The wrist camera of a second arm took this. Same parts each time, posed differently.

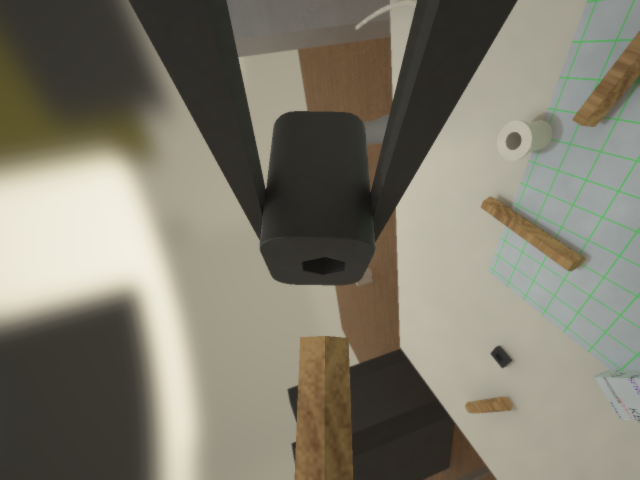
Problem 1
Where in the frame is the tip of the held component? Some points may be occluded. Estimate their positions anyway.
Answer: (324, 339)
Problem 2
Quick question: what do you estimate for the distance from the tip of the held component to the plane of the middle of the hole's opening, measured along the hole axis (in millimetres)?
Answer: 21.1 mm

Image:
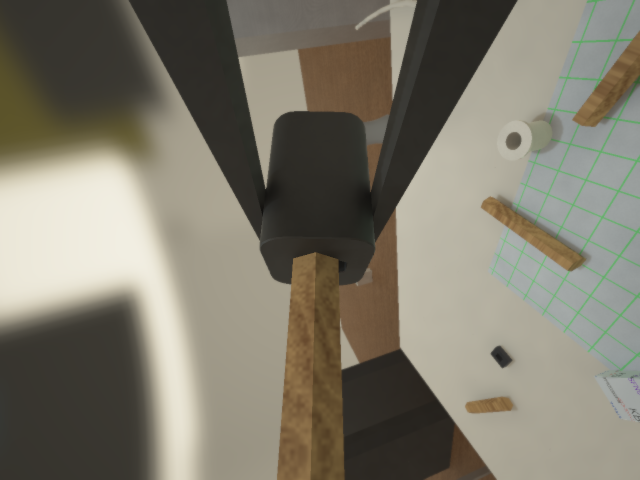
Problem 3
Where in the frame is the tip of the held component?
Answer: (315, 265)
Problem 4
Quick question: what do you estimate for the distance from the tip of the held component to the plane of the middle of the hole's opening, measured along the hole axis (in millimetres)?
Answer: 1.0 mm

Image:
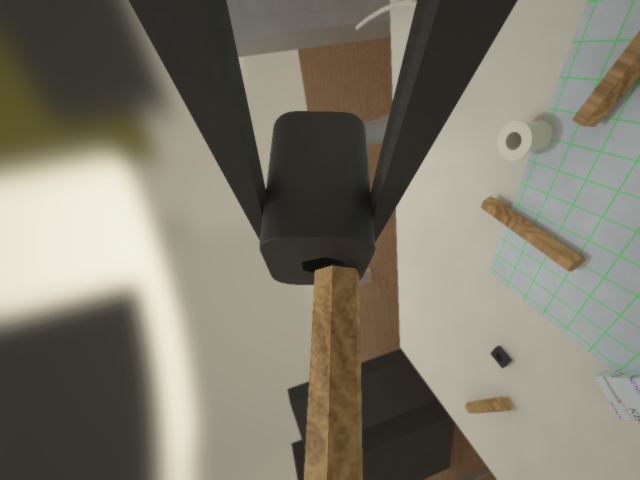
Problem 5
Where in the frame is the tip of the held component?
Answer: (337, 273)
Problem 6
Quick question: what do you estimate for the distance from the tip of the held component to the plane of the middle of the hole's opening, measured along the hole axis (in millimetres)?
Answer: 1.2 mm

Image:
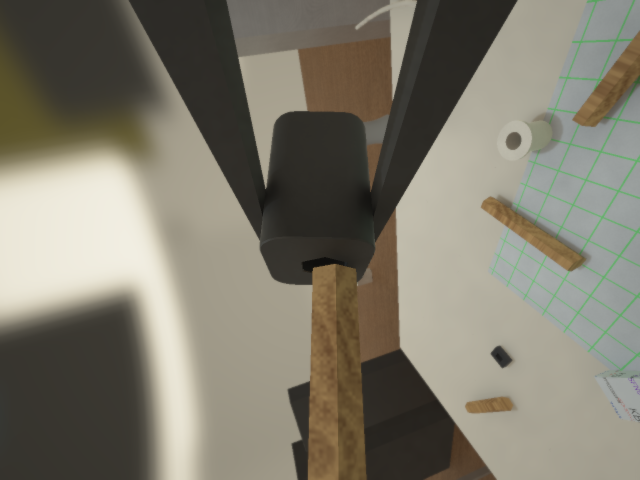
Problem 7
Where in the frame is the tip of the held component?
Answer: (333, 272)
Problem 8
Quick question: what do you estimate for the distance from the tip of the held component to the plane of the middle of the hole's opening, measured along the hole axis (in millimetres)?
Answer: 1.8 mm

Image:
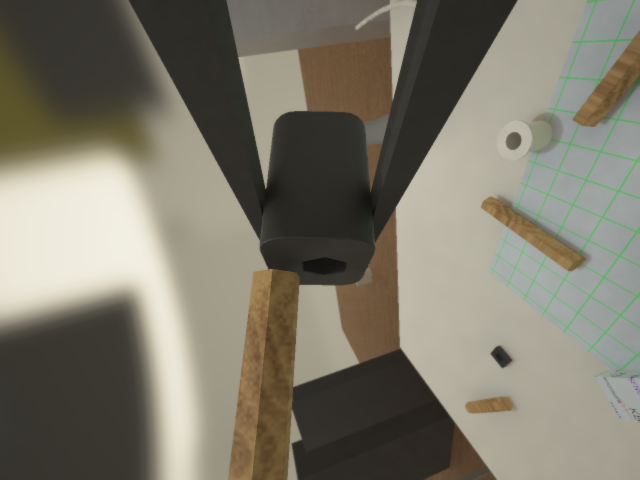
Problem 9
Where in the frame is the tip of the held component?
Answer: (277, 275)
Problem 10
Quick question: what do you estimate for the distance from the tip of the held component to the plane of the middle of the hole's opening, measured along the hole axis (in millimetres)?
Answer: 3.0 mm
